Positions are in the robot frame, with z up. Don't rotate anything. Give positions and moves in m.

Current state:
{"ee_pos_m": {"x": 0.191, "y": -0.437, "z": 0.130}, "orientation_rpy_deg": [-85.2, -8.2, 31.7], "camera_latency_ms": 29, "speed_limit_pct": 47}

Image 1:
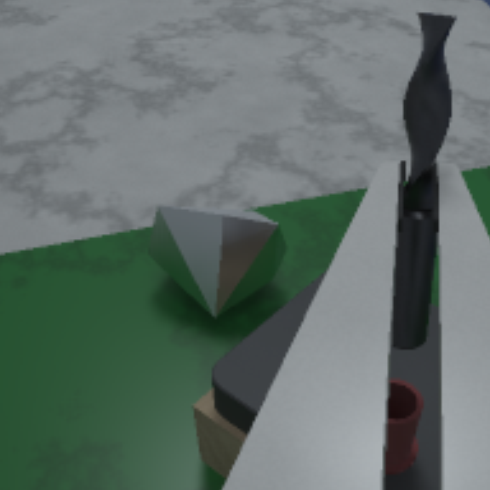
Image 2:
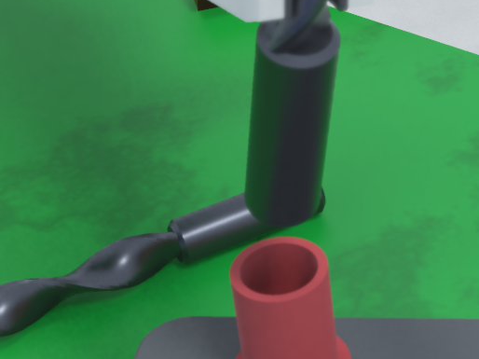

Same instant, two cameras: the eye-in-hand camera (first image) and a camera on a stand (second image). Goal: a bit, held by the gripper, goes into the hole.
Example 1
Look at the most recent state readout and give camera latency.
29 ms
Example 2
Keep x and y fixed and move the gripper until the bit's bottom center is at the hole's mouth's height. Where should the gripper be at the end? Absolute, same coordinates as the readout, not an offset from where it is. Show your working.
Now at {"x": 0.191, "y": -0.437, "z": 0.130}
Move by {"x": 0.000, "y": 0.000, "z": -0.017}
x: 0.191 + 0.000 = 0.191
y: -0.437 + 0.000 = -0.437
z: 0.130 - 0.017 = 0.113
=> {"x": 0.191, "y": -0.437, "z": 0.113}
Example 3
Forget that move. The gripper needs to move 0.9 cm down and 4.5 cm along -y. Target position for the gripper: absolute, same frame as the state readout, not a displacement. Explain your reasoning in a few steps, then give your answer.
Now at {"x": 0.191, "y": -0.437, "z": 0.130}
Move by {"x": 0.000, "y": -0.045, "z": -0.009}
x: 0.191 + 0.000 = 0.191
y: -0.437 - 0.045 = -0.482
z: 0.130 - 0.009 = 0.121
=> {"x": 0.191, "y": -0.482, "z": 0.121}
